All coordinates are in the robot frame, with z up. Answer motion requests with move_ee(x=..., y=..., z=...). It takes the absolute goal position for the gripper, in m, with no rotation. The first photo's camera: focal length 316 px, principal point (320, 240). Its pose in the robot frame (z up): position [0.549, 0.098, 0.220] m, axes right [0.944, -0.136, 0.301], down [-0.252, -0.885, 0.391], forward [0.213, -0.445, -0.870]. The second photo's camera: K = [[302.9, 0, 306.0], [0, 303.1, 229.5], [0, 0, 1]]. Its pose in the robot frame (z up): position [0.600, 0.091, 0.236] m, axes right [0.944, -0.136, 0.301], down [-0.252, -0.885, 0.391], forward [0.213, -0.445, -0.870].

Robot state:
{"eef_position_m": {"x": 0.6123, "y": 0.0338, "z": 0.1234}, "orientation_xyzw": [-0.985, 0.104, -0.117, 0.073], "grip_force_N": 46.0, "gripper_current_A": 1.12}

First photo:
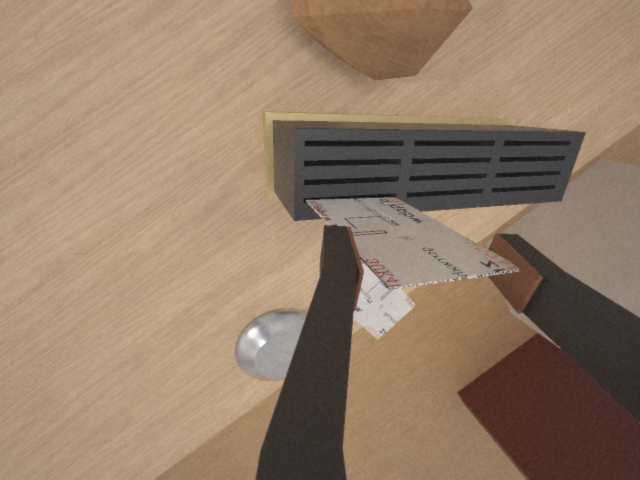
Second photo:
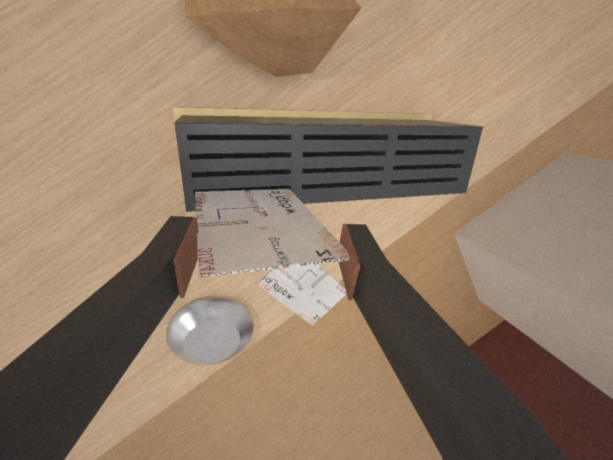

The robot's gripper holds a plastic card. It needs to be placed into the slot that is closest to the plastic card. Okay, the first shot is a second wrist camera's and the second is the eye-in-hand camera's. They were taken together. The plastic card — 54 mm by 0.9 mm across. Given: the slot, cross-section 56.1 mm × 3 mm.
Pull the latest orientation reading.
[-0.985, 0.104, -0.117, 0.073]
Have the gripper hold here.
move_ee(x=0.6123, y=0.0338, z=0.1234)
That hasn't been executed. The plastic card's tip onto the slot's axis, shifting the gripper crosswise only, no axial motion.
move_ee(x=0.6124, y=0.0342, z=0.1234)
